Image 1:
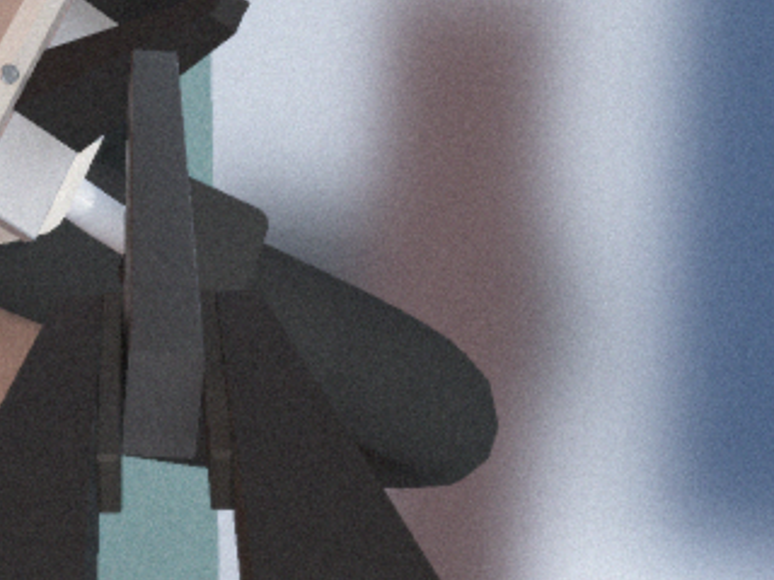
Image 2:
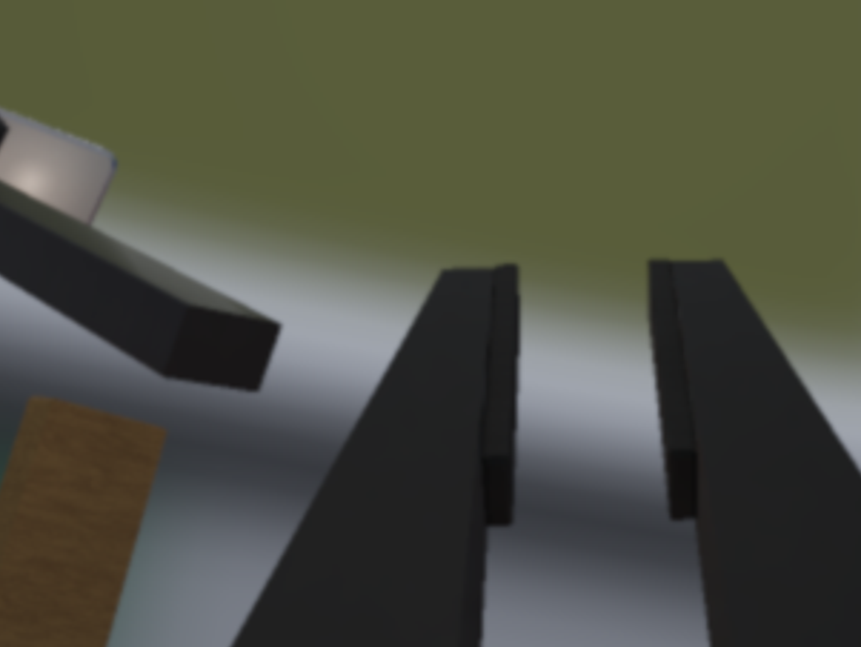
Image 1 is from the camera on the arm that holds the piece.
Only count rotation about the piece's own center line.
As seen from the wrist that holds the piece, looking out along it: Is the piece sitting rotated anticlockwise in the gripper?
No
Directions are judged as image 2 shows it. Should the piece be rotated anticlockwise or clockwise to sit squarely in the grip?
Clockwise
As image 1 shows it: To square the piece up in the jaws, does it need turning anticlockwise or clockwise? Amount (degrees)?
Anticlockwise, 6.1°
